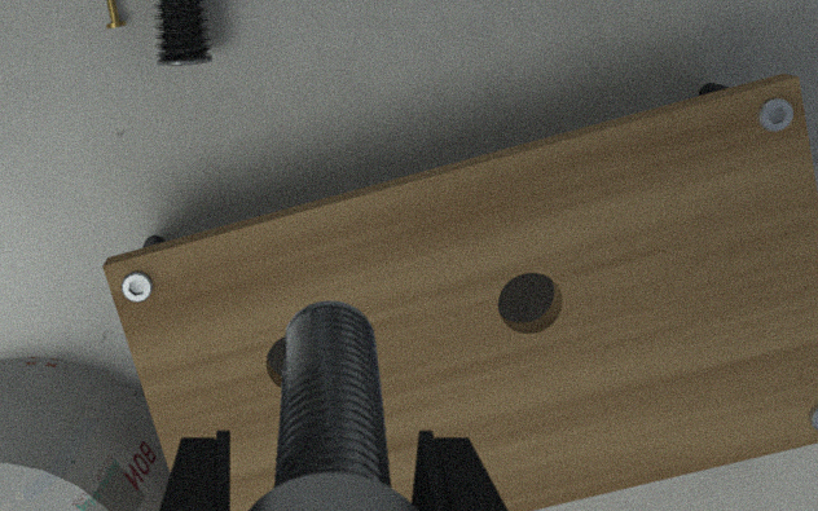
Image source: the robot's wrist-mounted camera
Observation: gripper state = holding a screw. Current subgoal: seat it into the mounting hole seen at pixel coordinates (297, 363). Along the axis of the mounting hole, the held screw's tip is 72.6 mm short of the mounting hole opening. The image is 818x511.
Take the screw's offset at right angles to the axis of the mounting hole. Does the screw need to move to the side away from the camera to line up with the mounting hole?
Yes
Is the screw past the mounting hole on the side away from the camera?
No
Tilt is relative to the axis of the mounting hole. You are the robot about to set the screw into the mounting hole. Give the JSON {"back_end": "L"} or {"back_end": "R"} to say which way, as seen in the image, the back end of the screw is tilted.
{"back_end": "L"}
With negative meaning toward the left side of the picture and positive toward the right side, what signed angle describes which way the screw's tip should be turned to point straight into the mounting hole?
-2°
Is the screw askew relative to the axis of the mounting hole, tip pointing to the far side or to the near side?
near side
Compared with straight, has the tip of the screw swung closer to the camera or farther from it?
closer
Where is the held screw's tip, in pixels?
[330, 340]
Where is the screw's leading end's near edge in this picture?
[327, 299]
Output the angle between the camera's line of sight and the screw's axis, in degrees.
27°
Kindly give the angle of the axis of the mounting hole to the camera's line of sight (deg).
20°
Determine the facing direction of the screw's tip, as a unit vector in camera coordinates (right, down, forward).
[0.07, -0.39, 0.92]
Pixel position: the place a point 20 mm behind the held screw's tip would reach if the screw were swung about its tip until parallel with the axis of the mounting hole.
[337, 398]
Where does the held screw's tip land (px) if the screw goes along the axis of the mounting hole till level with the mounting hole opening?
[314, 216]
